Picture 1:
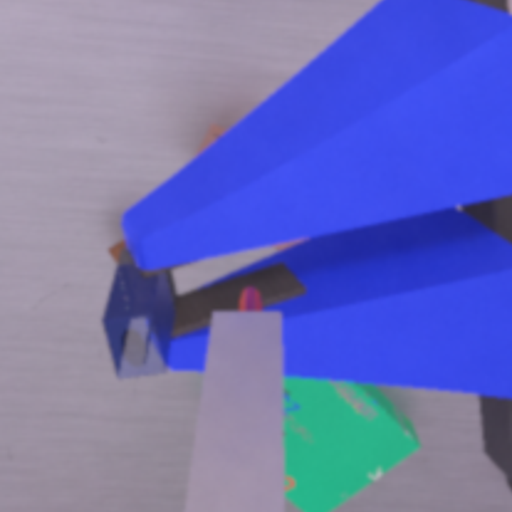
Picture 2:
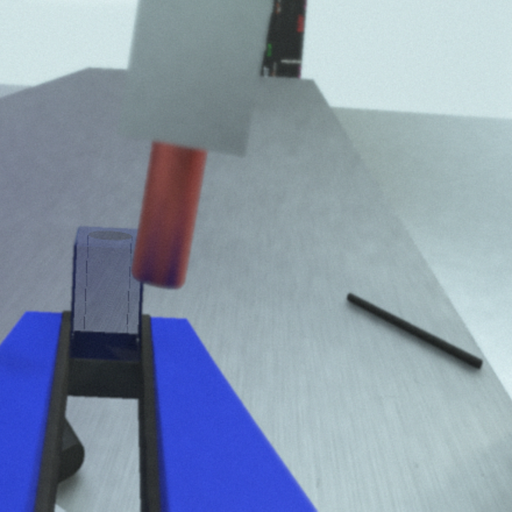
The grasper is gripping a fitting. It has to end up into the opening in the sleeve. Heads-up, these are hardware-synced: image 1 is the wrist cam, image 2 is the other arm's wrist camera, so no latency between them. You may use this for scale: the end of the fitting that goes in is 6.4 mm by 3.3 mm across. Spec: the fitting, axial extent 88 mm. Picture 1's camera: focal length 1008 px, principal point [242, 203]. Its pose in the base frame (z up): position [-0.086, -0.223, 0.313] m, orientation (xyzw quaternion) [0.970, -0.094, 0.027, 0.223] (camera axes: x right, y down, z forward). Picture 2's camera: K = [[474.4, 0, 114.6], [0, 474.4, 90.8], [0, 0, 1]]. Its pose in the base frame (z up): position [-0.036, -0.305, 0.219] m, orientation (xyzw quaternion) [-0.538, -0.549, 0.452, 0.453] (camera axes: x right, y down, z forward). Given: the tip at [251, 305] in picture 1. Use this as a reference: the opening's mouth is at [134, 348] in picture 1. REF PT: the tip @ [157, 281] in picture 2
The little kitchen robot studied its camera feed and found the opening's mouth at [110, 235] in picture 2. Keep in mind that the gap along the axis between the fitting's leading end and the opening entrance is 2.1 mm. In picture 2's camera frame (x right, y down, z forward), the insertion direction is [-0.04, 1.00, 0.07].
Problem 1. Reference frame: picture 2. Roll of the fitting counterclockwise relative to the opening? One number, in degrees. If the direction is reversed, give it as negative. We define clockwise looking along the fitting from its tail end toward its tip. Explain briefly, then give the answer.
Across its tip, its midline runs from [133, 275] to [180, 286]
Matched to the opening, that would run from [133, 277] to [180, 284]
So it's rolled about 10° clockwise
So: -10

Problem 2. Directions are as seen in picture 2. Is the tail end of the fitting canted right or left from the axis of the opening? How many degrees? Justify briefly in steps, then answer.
Tip at [157, 281]
30 mm back along its center line: [199, 26]
If it were straight, that would be at [170, 23]
The difference has a component of 29.3 px right
At about 8.94 px/mm, that's 29.3 / 8.94 = 3.3 mm
Its tail end leans asin(3.3 / 30) = 6° that way, so its tip points left
So: Right, 6 deg

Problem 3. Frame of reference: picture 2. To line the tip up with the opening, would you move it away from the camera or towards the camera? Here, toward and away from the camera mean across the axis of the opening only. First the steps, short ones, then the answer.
Picture 2: tip at [157, 281], opening at [110, 235]
Picture 1: tip at [251, 305], opening at [134, 348]
Let g be the gap along the axis, d the offset away from picture 2's camera, and s the offset to the right in picture 2
s ≈ 6.6 mm
In picture 2 it looks -4.9 mm out along the axis: 0.93 g + 0.36 d - 0.02 s = -4.9
In picture 1 it looks 15.4 mm across the axis (right is positive): -0.94 d - 0.34 s = 15.4
Solving: g = 2.1 mm, d = -18.8 mm
So: Away
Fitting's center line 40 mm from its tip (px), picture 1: [242, 457]
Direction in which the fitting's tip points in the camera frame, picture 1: [0.03, -0.32, 0.95]
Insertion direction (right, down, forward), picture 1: [0.02, -0.42, 0.91]
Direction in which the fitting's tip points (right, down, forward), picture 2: [-0.15, 0.99, 0.08]
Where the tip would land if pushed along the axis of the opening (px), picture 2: [156, 298]
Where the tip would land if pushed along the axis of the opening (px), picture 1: [251, 298]

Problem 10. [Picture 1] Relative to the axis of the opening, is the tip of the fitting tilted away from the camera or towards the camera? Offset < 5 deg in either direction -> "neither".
Away

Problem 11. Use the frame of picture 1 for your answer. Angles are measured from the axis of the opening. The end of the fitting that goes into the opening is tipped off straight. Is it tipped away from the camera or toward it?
away

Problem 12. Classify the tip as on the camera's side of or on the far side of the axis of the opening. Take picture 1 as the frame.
Camera's side

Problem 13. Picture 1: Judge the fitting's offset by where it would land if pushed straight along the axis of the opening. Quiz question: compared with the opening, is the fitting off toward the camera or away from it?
Toward it
